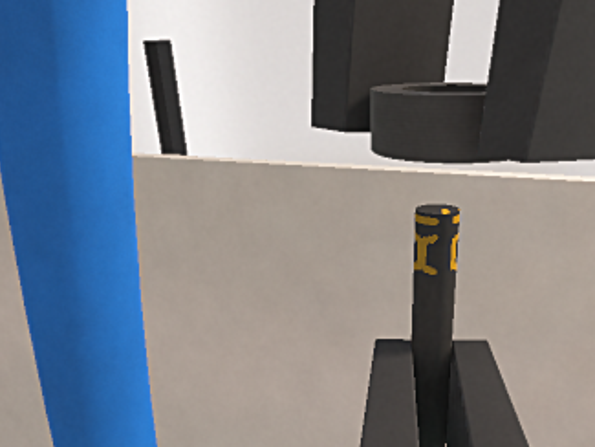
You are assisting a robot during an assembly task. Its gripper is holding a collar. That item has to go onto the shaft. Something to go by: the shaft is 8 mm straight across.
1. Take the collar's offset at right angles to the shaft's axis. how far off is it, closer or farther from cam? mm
closer, 21 mm
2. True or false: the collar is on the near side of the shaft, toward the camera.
True
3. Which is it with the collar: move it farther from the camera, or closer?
Move it farther from the camera, 21 mm.
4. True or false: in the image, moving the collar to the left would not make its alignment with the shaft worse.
True
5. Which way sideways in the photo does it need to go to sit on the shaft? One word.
left
